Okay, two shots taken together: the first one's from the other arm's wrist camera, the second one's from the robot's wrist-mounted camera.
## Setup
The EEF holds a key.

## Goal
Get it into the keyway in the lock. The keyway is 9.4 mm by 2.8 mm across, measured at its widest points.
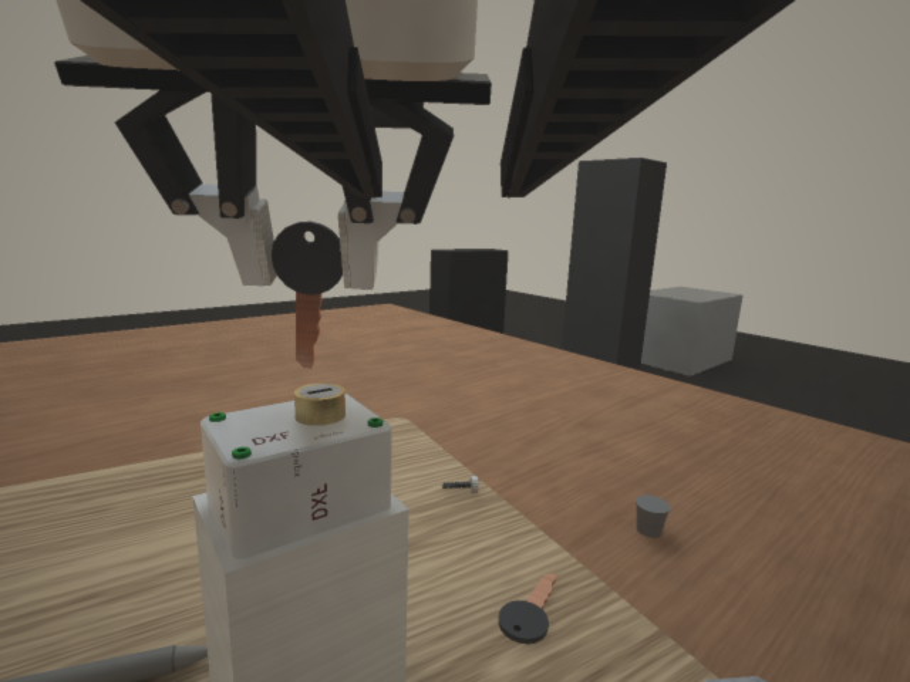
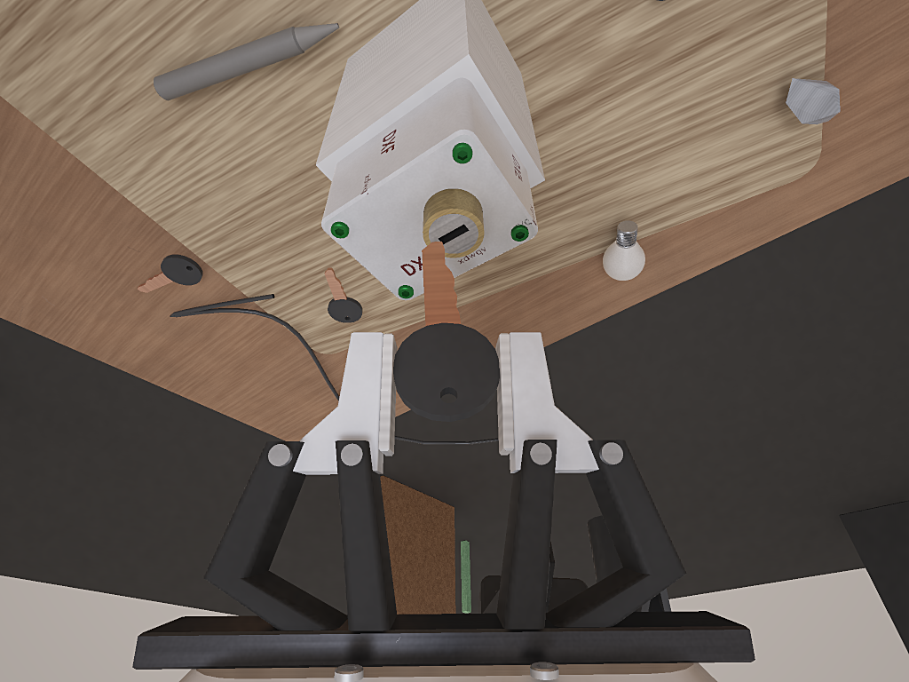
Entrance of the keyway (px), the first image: (319, 391)
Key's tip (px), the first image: (308, 367)
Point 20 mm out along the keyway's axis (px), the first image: (318, 338)
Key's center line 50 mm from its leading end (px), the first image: (309, 231)
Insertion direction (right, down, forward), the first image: [-0.04, 0.97, 0.24]
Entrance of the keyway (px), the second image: (453, 234)
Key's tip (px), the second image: (437, 244)
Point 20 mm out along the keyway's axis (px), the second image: (454, 281)
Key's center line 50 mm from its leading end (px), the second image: (449, 405)
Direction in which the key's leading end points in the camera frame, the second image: [-0.07, -0.83, 0.55]
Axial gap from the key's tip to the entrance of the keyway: 8.3 mm
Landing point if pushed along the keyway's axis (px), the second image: (437, 226)
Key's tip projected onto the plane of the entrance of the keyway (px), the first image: (309, 388)
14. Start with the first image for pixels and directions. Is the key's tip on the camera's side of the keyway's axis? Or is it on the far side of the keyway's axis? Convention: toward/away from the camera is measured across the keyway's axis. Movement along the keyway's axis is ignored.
Far side
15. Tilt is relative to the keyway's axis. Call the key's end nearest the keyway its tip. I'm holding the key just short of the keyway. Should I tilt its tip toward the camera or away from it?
Toward the camera.
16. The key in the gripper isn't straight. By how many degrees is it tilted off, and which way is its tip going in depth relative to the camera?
7°, tip away from the camera
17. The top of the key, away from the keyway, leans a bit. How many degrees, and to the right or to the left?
2° to the right
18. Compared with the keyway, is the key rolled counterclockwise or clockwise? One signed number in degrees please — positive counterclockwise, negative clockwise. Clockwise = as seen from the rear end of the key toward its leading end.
-35
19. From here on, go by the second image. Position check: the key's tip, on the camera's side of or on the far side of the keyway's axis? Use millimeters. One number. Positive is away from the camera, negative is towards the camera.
-3.0
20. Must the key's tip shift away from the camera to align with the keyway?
Yes
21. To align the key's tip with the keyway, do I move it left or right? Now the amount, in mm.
Right, 4.7 mm
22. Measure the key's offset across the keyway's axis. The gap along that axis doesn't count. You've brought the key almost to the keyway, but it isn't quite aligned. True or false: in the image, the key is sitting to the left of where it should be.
True
